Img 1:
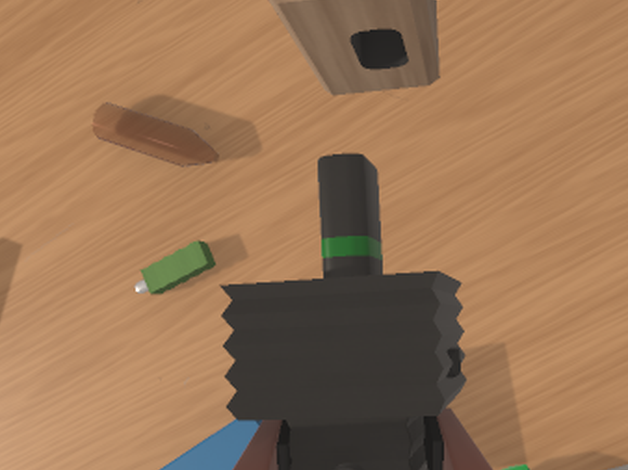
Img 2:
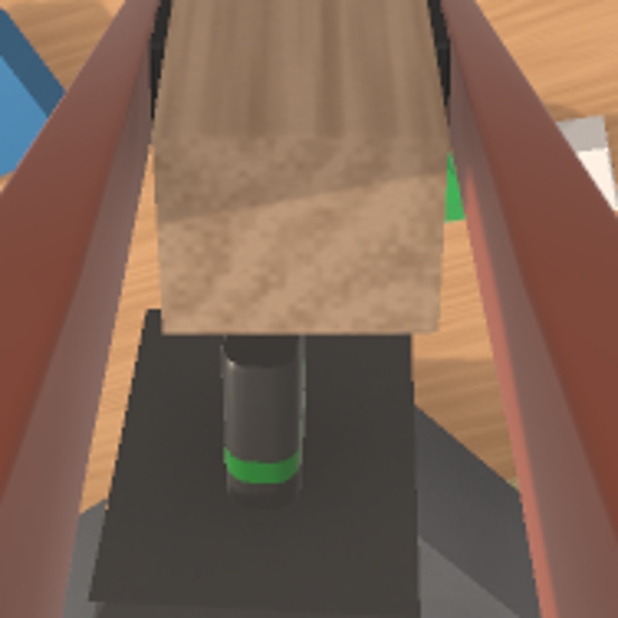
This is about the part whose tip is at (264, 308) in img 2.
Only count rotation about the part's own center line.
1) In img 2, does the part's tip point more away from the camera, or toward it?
Toward

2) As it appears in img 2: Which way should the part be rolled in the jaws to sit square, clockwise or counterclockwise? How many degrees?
Counterclockwise, 13 degrees

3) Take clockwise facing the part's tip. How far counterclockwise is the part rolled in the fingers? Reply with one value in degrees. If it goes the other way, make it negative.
-13

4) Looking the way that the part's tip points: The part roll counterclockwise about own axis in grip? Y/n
Yes
